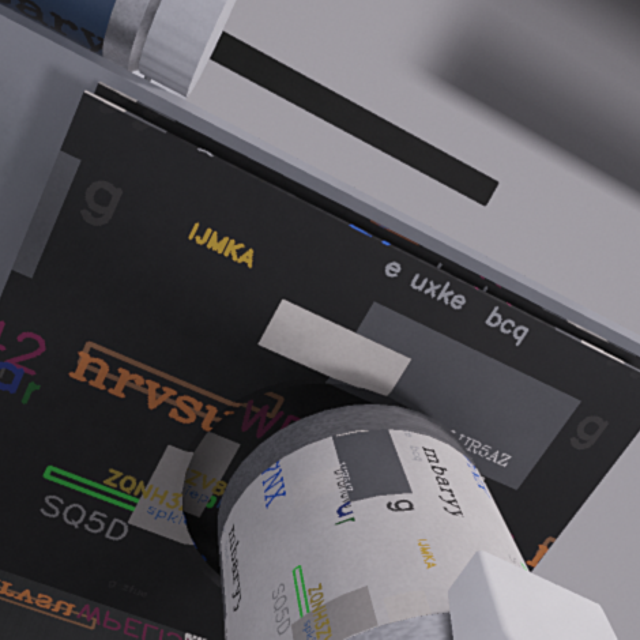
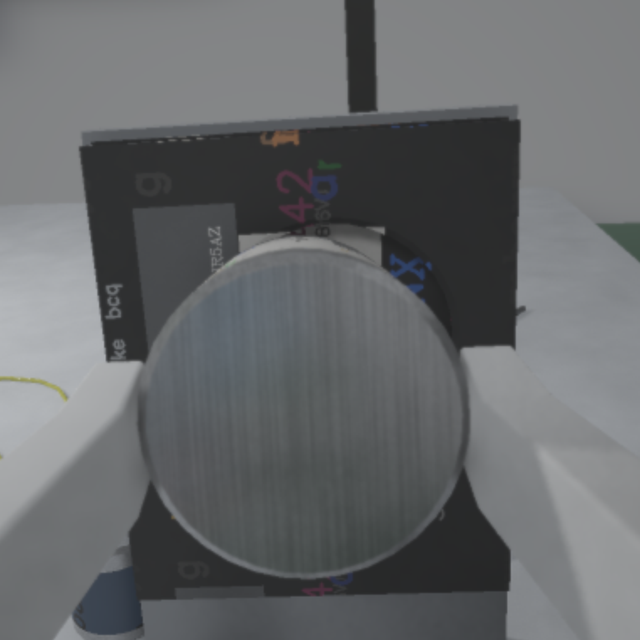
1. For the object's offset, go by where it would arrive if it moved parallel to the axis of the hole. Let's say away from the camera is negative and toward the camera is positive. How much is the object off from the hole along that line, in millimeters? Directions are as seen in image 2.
+2.7 mm
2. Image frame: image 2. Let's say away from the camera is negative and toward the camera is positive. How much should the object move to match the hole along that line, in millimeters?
-2.7 mm
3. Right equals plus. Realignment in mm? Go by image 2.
9.3 mm
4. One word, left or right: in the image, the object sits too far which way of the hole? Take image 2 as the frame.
left
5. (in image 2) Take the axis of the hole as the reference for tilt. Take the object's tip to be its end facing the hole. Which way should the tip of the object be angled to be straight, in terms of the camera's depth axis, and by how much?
Toward the camera, 10°
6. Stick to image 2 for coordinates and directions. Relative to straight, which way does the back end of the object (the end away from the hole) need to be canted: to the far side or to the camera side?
Far side
